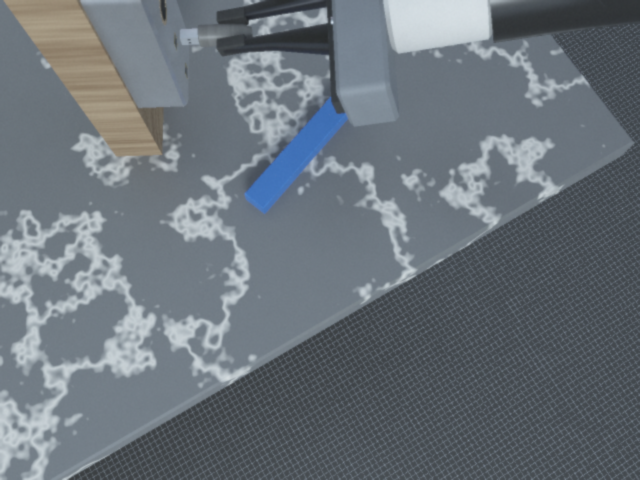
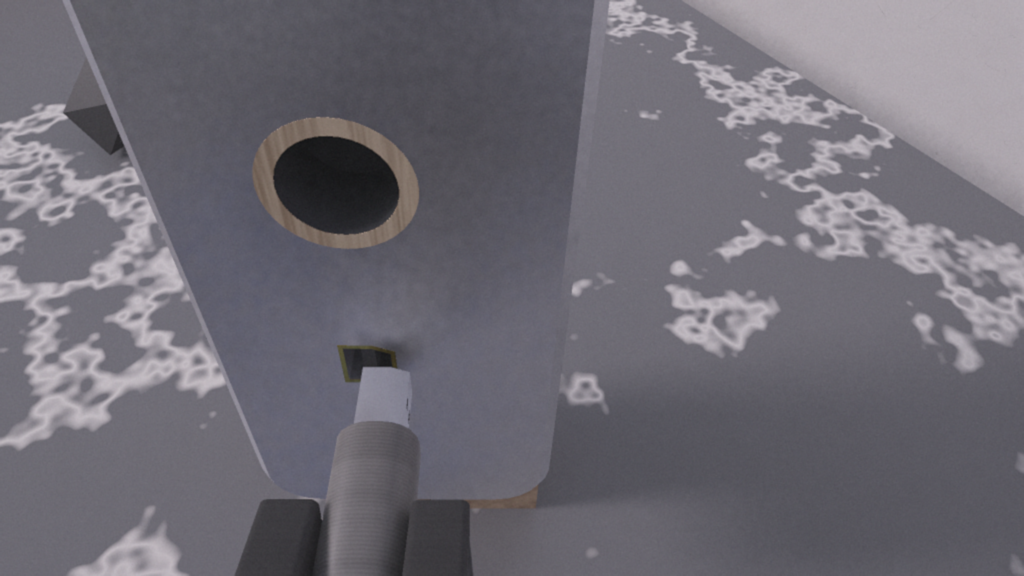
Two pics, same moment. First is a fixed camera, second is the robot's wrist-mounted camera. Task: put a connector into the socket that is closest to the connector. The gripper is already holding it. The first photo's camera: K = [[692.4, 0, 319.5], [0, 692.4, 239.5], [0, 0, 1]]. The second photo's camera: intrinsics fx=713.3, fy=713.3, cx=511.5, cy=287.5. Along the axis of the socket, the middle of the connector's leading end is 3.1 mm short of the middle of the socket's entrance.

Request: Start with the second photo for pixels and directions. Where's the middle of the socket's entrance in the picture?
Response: [369, 364]
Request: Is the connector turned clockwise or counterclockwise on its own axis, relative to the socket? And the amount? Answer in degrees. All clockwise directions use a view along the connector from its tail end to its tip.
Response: 0 degrees
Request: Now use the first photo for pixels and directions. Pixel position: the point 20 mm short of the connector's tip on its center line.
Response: [211, 35]
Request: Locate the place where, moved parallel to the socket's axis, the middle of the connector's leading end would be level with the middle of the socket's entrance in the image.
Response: [175, 36]
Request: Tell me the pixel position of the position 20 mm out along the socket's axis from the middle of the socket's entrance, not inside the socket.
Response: [206, 40]
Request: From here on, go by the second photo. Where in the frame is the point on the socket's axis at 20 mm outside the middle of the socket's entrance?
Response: [351, 472]
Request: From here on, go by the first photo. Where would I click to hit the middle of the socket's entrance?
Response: [175, 41]
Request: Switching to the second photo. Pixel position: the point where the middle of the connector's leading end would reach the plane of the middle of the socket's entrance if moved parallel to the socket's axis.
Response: [390, 366]
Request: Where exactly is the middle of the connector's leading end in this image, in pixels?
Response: [388, 381]
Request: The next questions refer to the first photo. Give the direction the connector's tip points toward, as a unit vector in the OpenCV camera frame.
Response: [-1.00, 0.04, -0.01]
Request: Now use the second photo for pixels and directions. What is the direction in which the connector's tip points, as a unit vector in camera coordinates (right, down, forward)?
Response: [-0.01, -0.72, 0.70]
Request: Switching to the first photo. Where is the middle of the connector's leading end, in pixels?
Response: [180, 36]
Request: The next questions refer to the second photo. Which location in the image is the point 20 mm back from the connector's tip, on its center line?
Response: [373, 493]
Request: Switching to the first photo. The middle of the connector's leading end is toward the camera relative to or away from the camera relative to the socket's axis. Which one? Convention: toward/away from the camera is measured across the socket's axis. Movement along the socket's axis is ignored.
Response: away
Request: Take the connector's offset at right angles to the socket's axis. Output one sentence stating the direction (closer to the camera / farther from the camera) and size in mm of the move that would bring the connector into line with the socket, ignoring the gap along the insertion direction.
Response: Move it 2 mm closer to the camera.
